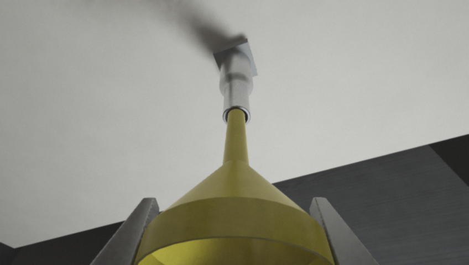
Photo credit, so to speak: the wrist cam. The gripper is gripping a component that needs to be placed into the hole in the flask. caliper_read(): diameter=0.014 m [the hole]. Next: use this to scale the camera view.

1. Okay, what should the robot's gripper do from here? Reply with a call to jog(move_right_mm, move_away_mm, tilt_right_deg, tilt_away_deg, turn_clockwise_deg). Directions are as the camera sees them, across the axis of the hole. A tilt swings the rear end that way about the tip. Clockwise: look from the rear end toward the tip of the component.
jog(0.1, 4.3, 1, 0, 0)
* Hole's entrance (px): (236, 117)
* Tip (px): (236, 115)
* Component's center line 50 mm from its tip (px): (235, 184)
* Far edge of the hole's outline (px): (236, 126)
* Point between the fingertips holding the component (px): (234, 203)
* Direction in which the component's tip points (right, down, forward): [0.01, -0.63, 0.78]
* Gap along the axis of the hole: 4.1 mm
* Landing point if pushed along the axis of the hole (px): (236, 111)
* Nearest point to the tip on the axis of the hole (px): (236, 121)
